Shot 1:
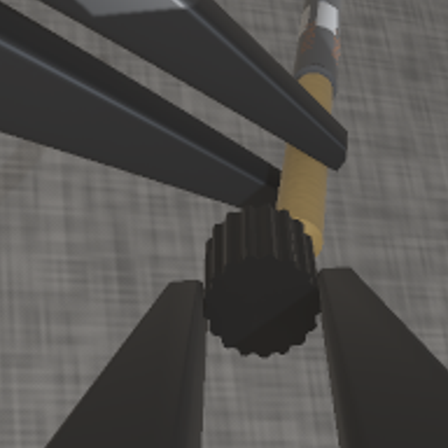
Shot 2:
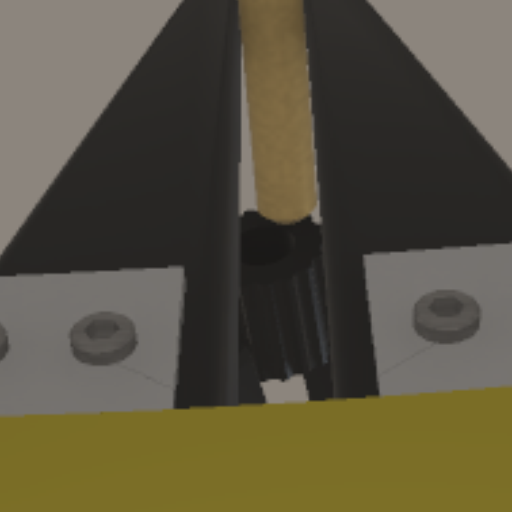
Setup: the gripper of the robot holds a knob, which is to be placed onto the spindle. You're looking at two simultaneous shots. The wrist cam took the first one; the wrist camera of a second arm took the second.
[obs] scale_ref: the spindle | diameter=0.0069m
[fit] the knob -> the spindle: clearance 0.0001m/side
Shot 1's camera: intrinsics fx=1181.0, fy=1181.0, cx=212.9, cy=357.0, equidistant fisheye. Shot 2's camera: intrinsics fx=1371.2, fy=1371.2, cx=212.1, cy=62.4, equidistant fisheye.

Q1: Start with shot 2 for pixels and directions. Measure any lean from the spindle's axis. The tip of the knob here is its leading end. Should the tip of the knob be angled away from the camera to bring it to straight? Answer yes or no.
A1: yes
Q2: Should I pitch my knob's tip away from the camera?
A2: Yes.
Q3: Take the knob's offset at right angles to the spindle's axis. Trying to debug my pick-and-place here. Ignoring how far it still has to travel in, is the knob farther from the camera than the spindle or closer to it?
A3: Closer
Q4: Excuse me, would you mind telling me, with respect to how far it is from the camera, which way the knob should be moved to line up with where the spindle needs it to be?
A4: Farther from the camera
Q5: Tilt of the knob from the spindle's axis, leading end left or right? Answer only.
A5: left
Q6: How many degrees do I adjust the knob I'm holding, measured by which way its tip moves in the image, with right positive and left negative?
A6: 4°
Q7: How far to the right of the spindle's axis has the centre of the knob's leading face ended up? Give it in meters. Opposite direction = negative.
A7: -0.003
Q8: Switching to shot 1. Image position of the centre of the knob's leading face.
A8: (259, 253)
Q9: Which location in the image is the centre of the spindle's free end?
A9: (296, 246)
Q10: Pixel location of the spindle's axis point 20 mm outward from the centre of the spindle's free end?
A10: (287, 325)
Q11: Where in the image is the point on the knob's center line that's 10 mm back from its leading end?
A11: (261, 289)
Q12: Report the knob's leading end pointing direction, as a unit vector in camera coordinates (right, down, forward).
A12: [0.01, -0.52, 0.85]
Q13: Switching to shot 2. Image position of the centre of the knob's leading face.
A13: (262, 245)
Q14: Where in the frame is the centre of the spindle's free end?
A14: (287, 214)
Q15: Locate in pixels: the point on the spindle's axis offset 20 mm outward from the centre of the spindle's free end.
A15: (298, 351)
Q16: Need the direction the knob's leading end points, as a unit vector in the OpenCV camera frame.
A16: [-0.17, -0.85, -0.50]
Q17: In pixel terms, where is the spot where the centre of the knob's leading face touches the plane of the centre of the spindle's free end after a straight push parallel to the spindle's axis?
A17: (261, 234)
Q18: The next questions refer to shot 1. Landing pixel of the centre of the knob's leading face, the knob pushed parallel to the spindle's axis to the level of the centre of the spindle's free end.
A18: (260, 248)
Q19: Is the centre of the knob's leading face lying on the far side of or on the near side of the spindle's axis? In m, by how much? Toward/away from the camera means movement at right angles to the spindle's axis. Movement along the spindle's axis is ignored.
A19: far side, 0.001 m
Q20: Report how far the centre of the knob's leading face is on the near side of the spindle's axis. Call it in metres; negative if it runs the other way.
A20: -0.001
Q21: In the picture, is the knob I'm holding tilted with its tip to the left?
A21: Yes
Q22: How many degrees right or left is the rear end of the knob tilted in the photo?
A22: 6° right.
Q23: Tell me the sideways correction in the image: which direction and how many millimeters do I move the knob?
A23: Right, 5 mm
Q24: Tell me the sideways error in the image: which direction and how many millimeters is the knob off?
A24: Left, 5 mm
